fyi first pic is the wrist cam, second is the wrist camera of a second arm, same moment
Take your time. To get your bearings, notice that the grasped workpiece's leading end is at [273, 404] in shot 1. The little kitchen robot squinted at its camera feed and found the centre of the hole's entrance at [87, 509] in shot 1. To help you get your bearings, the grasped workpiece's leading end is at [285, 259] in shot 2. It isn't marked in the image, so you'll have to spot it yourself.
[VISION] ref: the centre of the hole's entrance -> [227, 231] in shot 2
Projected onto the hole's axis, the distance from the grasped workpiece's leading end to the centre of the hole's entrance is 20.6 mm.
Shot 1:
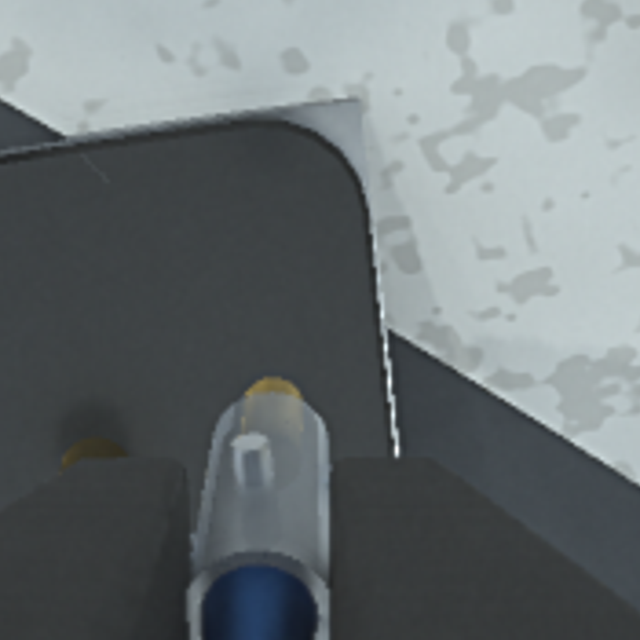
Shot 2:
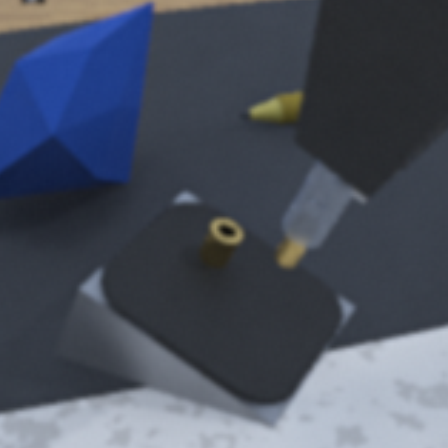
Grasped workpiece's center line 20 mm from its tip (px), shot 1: [265, 516]
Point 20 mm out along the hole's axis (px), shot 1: [62, 613]
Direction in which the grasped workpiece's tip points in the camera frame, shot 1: [0.00, -0.46, 0.89]
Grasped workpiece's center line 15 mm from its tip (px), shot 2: [317, 207]
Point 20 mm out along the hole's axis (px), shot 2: [258, 169]
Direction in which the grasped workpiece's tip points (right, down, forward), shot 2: [-0.41, 0.70, 0.59]
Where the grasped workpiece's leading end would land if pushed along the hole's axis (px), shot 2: [248, 321]
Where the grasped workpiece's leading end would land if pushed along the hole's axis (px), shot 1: [273, 318]
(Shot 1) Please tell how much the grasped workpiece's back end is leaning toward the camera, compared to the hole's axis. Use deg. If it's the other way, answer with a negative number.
0
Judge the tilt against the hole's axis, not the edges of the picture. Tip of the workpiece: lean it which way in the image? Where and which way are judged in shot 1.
Left
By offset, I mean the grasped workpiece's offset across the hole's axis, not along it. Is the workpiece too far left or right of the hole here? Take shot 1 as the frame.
right
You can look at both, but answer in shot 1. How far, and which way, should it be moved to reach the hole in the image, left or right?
15.2 mm left
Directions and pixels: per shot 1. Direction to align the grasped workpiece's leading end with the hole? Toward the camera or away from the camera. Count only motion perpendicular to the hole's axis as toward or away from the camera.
Away
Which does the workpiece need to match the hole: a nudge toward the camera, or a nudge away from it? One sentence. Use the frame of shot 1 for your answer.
It needs a nudge away from the camera.
